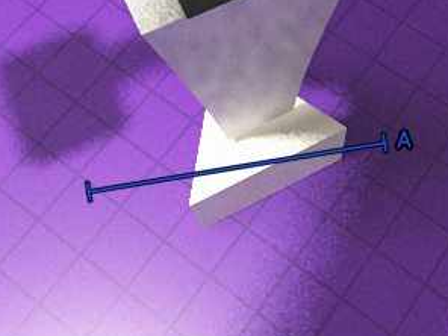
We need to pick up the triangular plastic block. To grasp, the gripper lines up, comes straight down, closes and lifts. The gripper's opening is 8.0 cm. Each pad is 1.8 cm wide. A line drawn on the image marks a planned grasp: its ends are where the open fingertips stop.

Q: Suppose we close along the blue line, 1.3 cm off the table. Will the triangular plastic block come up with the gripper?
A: Yes
